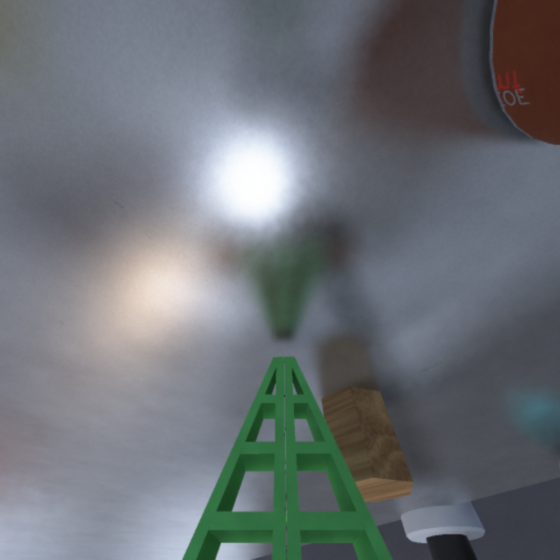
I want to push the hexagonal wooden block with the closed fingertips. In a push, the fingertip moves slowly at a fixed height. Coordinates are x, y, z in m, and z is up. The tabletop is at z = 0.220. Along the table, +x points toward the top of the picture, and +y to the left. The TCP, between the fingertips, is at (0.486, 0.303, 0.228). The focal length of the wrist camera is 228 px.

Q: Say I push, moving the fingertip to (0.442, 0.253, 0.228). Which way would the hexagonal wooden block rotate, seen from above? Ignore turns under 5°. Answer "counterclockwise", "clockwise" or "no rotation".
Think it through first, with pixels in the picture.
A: The push goes from (284, 362) to (372, 411).
In the picture, it goes mostly right.
The center of mass is at (360, 441). Projected to the push's height, it's at (354, 417).
The push's line passes above the center of mass.
Pushing right, above the center of mass, turns it clockwise.
Answer: clockwise

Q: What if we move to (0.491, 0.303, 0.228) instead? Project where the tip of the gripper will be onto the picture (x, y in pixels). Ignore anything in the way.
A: (285, 355)
